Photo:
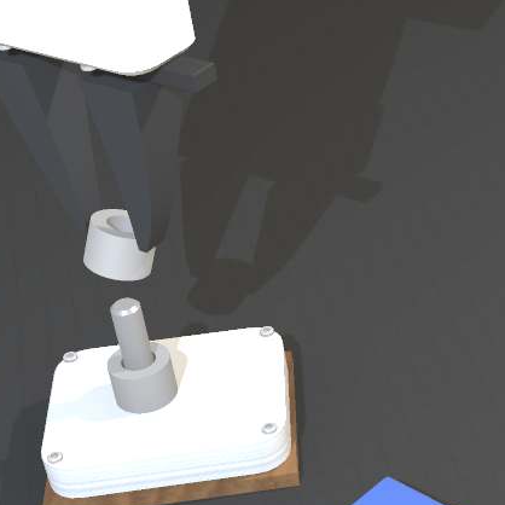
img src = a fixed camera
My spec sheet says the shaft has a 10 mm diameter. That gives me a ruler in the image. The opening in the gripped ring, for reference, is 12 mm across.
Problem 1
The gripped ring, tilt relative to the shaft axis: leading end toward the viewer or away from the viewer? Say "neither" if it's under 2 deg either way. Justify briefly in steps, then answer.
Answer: Leading end at (117, 265)
10 mm back along its center line: (122, 238)
If it were straight, that would be at (110, 239)
The difference has a component of 0.8 px away from the viewer
At about 1.58 px/mm, that's 0.8 / 1.58 = 0.5 mm
Its rear end leans asin(0.5 / 10) = 3° that way, so its leading end points toward the viewer
Answer: Toward

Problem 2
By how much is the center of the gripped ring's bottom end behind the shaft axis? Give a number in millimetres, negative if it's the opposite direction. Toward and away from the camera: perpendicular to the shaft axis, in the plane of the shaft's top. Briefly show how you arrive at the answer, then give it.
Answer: Leading end at (117, 265), shaft at (124, 304)
Gap along the axis ≈ 18.6 mm
Pushed straight on, it lands at (128, 312)
Its miss has a component of 9.0 px toward the viewer
Scale that way ≈ 1.63 px/mm
Offset = 9.0 / 1.63 = 5.5 mm
Answer: -5.5

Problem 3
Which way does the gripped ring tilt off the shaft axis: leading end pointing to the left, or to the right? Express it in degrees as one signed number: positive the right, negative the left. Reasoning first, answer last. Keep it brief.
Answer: Leading end at (117, 265)
10 mm back along its center line: (122, 238)
If it were straight, that would be at (110, 239)
The difference has a component of 11.7 px to the right
At about 3.2 px/mm, that's 11.7 / 3.2 = 3.7 mm
Its rear end leans asin(3.7 / 10) = 22° that way, so its leading end points to the left
Answer: -22
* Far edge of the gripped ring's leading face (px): (112, 250)
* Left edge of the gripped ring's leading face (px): (83, 262)
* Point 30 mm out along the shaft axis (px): (105, 228)
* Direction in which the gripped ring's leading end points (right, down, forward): [-0.27, 0.87, 0.42]
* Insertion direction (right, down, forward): [0.06, 0.81, 0.58]
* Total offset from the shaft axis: 5.6 mm
